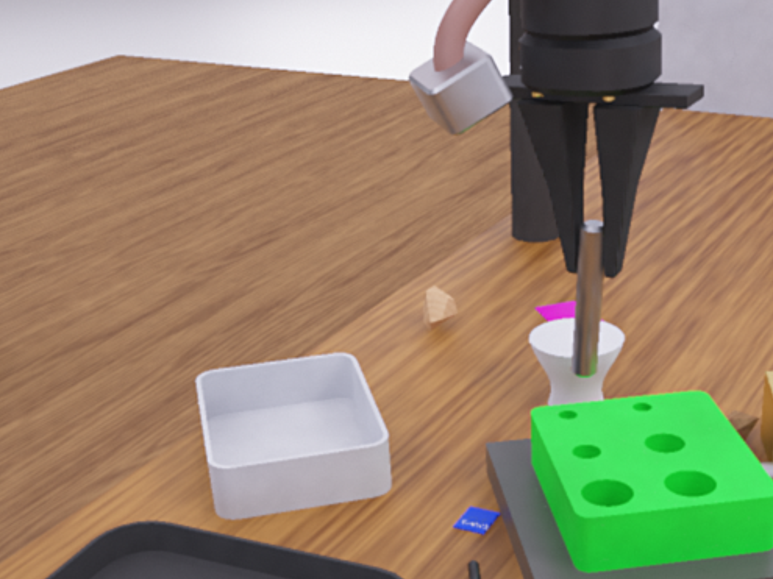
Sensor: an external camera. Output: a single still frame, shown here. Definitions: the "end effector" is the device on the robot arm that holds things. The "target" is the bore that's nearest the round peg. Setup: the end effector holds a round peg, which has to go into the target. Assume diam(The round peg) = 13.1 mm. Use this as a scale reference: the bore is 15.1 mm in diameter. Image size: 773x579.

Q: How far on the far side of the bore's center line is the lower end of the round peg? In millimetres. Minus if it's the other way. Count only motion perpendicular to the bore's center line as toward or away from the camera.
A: 1.1
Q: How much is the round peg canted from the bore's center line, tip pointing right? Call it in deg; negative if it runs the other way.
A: -3.1
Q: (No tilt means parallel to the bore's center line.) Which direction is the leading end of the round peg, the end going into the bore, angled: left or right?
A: left
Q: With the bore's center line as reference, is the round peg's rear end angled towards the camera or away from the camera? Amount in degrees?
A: 1.2° towards
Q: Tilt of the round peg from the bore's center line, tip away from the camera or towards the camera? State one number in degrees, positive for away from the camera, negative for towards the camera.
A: 1.2
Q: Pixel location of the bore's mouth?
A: (586, 451)
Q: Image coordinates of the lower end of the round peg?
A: (583, 373)
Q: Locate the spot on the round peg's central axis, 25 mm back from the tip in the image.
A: (586, 328)
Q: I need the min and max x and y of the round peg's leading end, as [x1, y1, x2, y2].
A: [574, 369, 592, 377]
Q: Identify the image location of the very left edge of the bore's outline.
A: (571, 451)
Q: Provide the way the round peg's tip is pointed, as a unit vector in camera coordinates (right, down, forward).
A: [-0.02, 0.88, 0.47]
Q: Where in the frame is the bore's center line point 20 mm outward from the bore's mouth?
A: (586, 417)
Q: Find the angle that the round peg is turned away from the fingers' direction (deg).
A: 5.1
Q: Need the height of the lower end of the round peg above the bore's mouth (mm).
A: 44.1
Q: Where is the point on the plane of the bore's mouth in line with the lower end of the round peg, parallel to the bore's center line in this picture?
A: (583, 450)
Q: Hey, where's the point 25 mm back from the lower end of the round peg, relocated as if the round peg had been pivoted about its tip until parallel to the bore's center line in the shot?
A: (584, 327)
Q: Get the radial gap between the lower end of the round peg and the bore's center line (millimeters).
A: 2.1
